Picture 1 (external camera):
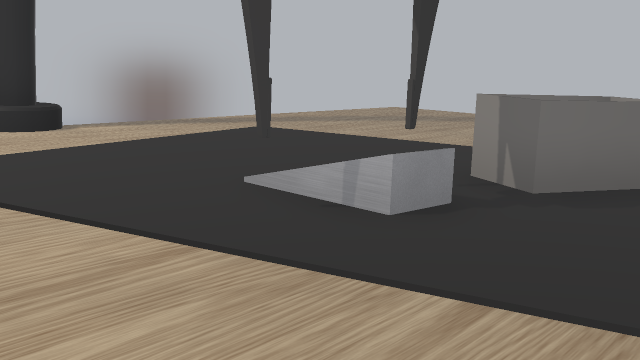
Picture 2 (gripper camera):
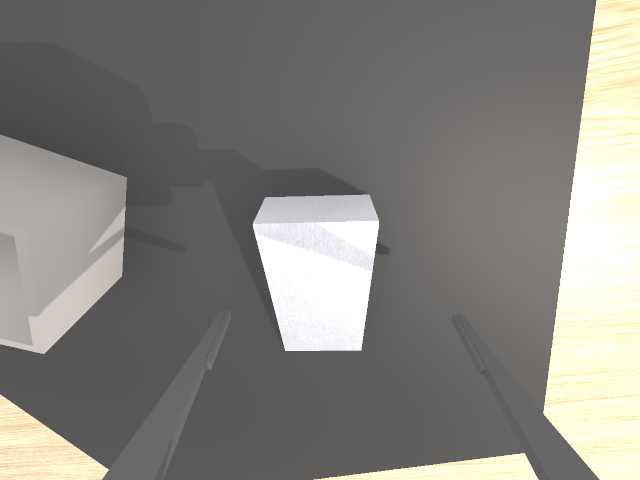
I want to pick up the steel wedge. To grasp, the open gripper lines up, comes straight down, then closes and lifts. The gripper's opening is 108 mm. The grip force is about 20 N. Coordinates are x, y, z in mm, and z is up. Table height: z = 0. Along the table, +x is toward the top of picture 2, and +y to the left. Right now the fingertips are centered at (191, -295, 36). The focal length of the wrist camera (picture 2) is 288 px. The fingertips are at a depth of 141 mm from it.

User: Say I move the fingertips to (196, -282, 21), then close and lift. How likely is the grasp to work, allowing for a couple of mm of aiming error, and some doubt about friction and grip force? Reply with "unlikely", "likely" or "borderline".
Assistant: borderline

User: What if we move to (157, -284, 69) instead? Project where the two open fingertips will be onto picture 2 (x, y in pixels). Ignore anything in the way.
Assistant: (198, 421) and (439, 426)

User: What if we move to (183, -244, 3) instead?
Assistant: (164, 283) and (342, 286)
